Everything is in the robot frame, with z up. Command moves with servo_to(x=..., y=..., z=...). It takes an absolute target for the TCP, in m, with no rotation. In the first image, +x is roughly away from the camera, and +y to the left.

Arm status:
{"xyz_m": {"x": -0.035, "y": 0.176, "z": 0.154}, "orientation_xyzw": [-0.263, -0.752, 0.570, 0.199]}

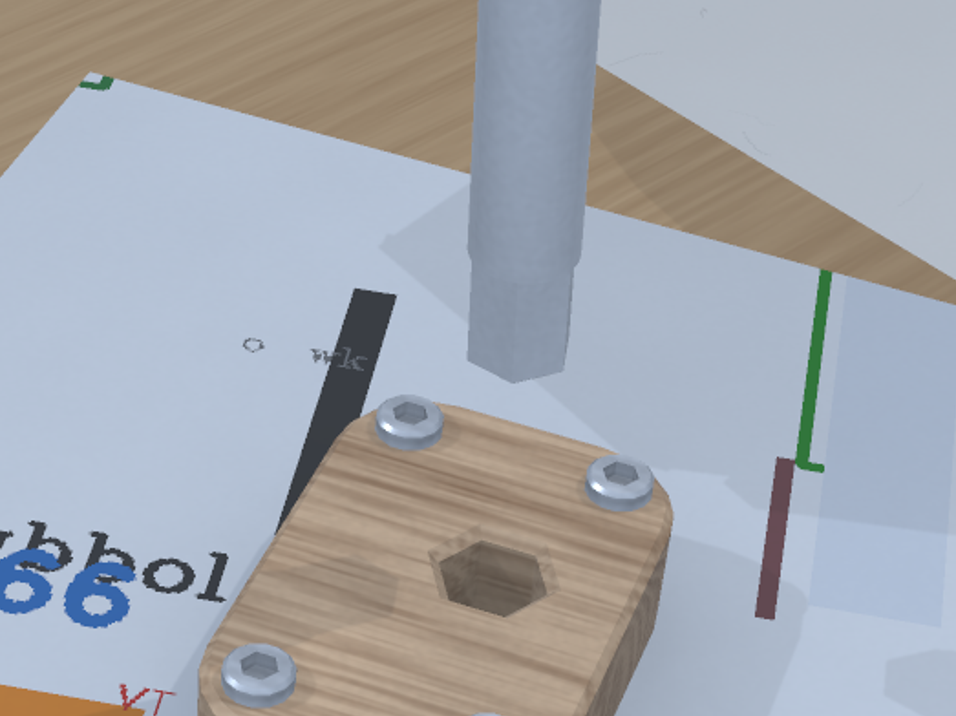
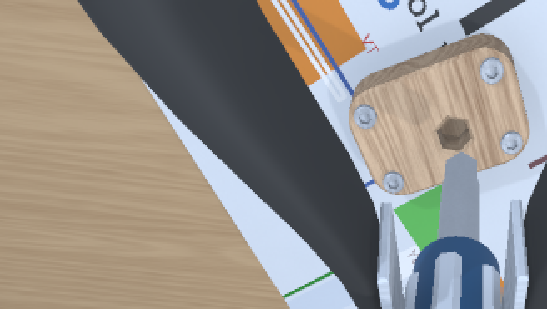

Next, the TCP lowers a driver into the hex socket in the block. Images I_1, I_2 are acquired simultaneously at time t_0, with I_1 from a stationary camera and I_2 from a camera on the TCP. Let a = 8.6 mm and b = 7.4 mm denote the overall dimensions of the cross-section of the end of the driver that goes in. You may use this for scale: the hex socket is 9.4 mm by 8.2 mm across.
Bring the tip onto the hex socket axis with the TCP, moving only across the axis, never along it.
servo_to(x=-0.037, y=0.176, z=0.154)

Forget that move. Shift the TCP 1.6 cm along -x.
servo_to(x=-0.051, y=0.176, z=0.154)

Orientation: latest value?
[-0.263, -0.752, 0.570, 0.199]
